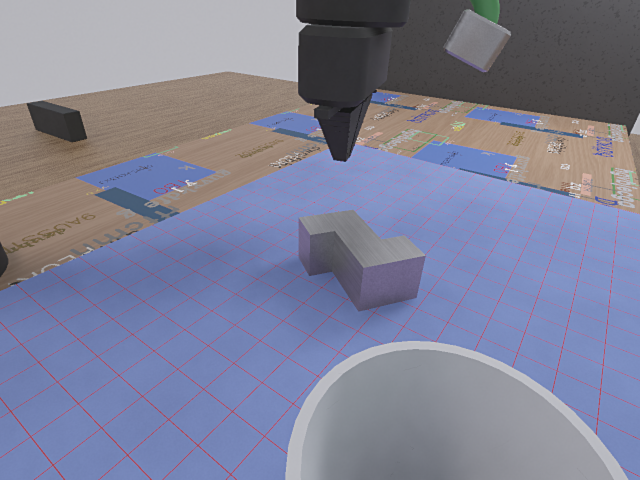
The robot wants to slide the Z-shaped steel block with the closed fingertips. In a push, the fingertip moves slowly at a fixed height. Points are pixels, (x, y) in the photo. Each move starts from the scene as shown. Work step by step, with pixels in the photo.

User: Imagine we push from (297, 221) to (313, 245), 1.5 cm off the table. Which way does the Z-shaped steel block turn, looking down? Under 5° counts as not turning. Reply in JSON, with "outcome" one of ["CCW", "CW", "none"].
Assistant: Center of mass: (355, 256)
Looking along the push, its line passes 2.2 cm right of the center of mass.
Pushing on the right turns it counterclockwise.
Answer: {"outcome": "CCW"}

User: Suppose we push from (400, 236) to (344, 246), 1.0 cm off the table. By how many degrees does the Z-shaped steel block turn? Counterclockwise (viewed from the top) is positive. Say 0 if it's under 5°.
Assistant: Center of mass: (355, 256)
Looking along the push, its line passes 2.5 cm right of the center of mass.
Pushing on the right turns it counterclockwise.
Answer: 40
